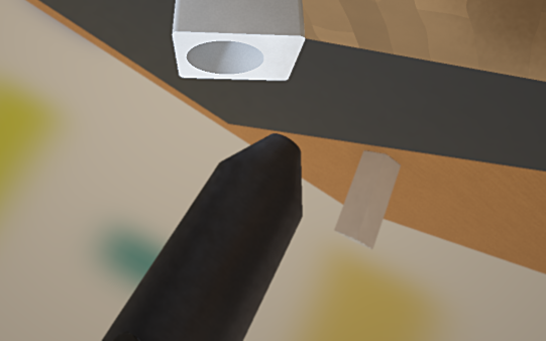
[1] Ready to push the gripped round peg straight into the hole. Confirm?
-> Not yet. Swing the gripped round peg's back end 30.2° right and 13.5° away from the camera, pivoting on its tip. Move the gripped round peg 19.3 mm left and 6.9 mm away from the camera. Then push it straight in.
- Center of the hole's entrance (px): (225, 58)
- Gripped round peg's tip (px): (284, 145)
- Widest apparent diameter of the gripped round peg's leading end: 36 px
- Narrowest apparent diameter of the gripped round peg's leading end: 15 px
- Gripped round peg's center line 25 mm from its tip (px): (242, 219)
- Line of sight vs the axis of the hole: 64.6°
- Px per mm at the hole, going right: 2.8
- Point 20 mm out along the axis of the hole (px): (223, 113)
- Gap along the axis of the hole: 32.3 mm
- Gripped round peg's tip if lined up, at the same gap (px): (222, 150)
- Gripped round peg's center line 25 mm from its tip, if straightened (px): (288, 236)
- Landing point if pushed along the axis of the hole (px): (280, 49)
